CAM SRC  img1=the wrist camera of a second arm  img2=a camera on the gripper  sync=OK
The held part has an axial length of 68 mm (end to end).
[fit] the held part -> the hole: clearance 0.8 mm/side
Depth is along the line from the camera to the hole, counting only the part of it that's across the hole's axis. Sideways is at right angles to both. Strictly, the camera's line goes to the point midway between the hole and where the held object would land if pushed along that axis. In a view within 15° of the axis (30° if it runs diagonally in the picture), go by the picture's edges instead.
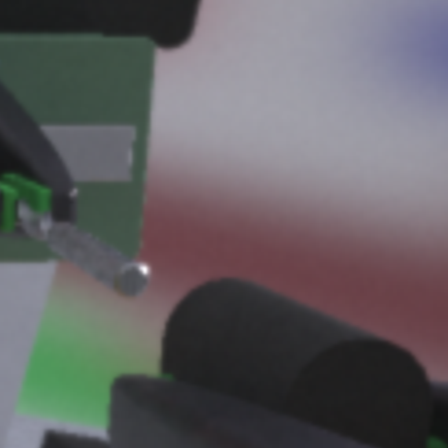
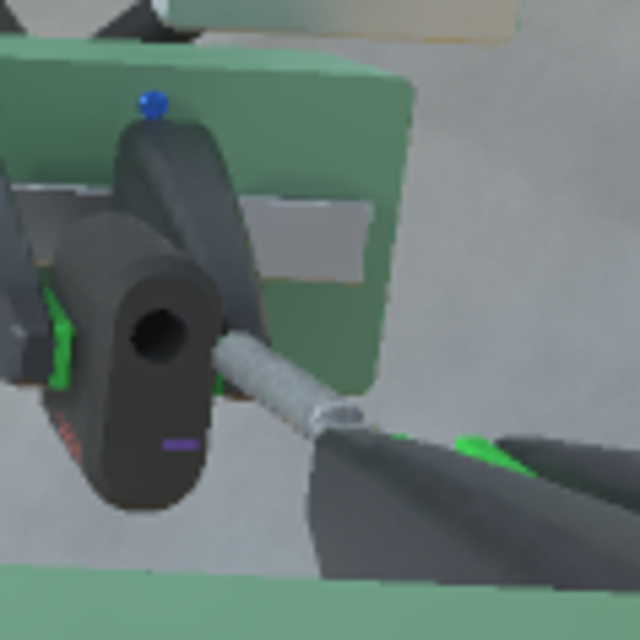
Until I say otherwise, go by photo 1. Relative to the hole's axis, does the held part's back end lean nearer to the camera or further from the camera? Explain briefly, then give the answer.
Leading end at [132, 281]
50 mm back along its center line: [24, 213]
If it were straight, that would be at [28, 224]
The difference has a component of 8.8 px nearer to the camera
At about 5.36 px/mm, that's 8.8 / 5.36 = 1.6 mm
Its back end leans asin(1.6 / 50) = 2° that way, so its leading end points further from the camera
=> nearer
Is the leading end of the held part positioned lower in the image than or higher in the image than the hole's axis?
higher
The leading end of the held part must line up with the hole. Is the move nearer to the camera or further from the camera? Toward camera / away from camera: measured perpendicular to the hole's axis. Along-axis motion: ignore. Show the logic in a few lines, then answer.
Photo 1: leading end at [132, 281], hole at [218, 352]
Photo 2: leading end at [235, 355], hole at [159, 336]
Let g be the gap along the axis, d the offset away from photo 1's camera, and s the offset downward in photo 1
s ≈ -2.5 mm
In photo 1 it looks 14.6 mm out along the axis: 0.48 g - 0.88 d - 0.01 s = 14.6
In photo 2 it looks 4.3 mm across the axis (right is positive): -0.94 d - 0.34 s = 4.3
Solving: g = 23.6 mm, d = -3.7 mm
=> further
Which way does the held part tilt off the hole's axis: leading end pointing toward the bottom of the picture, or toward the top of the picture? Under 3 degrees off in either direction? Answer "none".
none
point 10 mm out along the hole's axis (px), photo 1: [184, 332]
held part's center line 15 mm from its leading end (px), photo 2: [282, 388]
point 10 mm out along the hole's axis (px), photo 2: [180, 357]
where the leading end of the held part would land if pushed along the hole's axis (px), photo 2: [179, 305]
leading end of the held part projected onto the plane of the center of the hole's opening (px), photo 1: [204, 320]
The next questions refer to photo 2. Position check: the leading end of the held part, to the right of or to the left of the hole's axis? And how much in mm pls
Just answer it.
2.2 mm right
